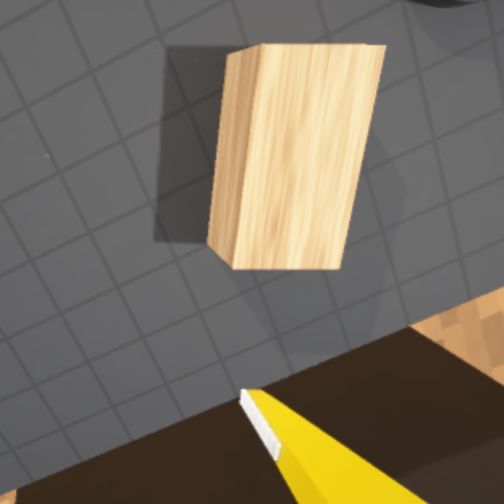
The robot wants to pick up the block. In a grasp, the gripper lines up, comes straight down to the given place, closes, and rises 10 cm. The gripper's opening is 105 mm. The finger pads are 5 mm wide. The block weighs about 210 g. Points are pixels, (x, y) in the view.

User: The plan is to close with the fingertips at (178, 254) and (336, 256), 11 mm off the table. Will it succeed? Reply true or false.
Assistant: false
